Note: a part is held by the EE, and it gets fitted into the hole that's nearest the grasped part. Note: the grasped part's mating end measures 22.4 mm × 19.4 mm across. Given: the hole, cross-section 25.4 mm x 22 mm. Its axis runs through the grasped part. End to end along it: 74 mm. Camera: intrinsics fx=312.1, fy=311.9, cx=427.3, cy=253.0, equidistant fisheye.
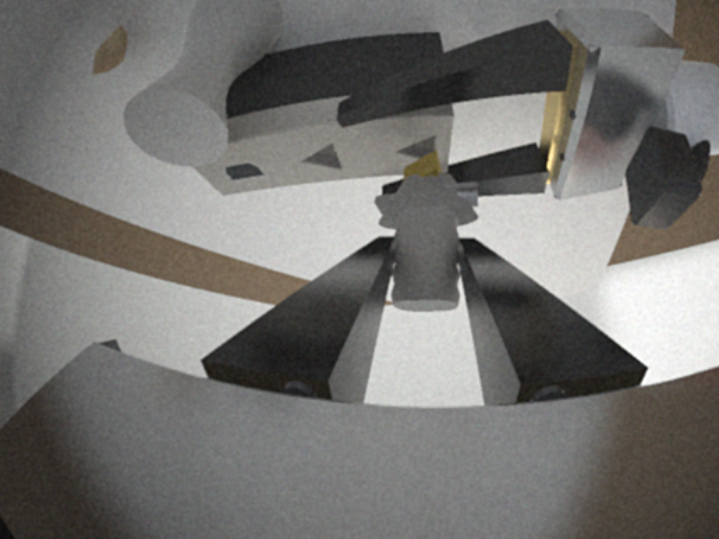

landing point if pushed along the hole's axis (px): (426, 145)
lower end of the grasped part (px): (428, 164)
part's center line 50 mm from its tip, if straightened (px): (435, 255)

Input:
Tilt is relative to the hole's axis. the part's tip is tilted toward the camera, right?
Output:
no

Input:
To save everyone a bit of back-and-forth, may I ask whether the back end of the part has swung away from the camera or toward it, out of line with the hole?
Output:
Toward
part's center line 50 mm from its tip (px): (426, 253)
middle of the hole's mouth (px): (422, 150)

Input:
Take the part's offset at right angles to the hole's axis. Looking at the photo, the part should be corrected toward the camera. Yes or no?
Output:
No

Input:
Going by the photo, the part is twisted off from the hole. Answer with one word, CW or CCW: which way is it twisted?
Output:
CCW

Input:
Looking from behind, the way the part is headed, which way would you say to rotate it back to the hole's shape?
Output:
Clockwise.

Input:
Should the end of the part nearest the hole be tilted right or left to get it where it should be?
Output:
left

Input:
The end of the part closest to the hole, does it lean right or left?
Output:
It leans right.
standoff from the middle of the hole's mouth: 13 mm

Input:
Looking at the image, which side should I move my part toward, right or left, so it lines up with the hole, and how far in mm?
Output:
Left, 3 mm

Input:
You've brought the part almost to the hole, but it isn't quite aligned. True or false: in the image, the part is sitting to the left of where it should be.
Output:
False
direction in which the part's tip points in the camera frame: [0.01, -0.93, 0.38]
